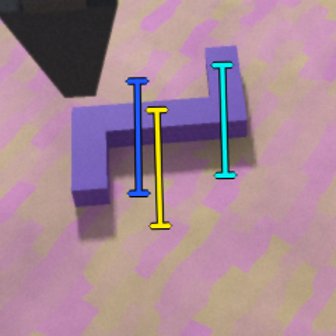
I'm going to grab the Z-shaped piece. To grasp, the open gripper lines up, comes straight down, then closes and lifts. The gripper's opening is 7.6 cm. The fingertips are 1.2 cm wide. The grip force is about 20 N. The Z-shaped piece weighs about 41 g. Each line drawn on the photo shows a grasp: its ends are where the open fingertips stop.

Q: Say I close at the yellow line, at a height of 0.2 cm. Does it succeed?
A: Yes.
